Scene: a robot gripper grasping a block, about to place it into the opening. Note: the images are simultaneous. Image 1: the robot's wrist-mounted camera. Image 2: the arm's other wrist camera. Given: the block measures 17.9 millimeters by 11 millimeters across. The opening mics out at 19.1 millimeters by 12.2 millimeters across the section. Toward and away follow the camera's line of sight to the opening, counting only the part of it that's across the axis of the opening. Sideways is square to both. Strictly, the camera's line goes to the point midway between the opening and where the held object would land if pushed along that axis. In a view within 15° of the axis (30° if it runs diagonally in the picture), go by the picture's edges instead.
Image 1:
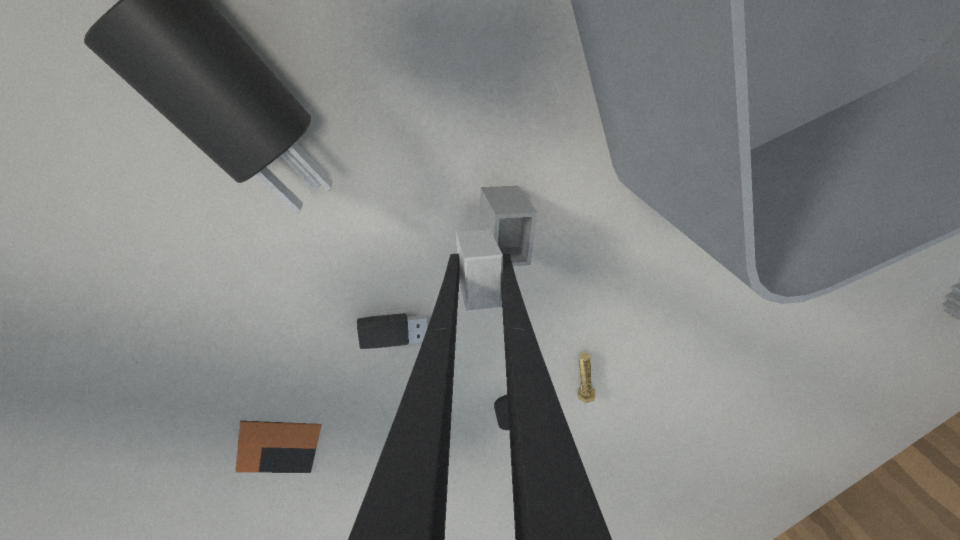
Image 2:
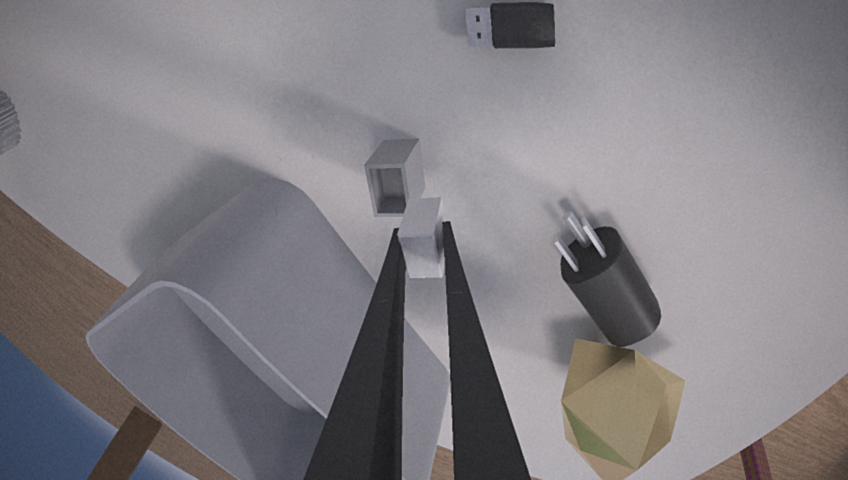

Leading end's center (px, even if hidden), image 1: (473, 254)
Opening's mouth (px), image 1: (513, 240)
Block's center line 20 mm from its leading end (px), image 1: (484, 284)
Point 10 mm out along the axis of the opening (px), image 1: (521, 254)
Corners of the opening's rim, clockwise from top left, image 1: (499, 218), (532, 216), (527, 261), (496, 264)
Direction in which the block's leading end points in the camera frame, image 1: [-0.17, -0.46, 0.87]
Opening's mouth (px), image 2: (388, 191)
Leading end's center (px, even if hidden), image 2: (429, 218)
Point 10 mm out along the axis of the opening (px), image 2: (380, 204)
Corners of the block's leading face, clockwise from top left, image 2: (411, 199), (440, 197), (447, 237), (419, 238)
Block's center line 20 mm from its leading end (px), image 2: (420, 257)
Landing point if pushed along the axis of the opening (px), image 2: (436, 199)
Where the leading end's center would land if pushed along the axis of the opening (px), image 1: (466, 235)
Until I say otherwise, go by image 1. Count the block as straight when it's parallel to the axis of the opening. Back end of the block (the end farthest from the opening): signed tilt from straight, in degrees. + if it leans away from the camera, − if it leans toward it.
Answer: -6°
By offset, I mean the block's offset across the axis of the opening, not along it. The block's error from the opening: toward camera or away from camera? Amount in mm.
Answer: Toward camera, 10.7 mm.
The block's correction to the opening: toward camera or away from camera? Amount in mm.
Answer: Away from camera, 10.7 mm.
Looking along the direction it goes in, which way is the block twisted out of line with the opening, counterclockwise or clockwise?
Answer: It's twisted 2° counterclockwise out of line.
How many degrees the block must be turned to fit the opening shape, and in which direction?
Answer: 2° clockwise
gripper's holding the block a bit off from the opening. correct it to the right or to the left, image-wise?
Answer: to the right
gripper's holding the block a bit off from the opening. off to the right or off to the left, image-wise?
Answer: to the left
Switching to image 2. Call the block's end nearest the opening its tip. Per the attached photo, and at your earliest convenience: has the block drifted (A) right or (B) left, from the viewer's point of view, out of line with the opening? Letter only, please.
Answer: A
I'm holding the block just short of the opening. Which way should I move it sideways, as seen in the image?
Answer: Left.
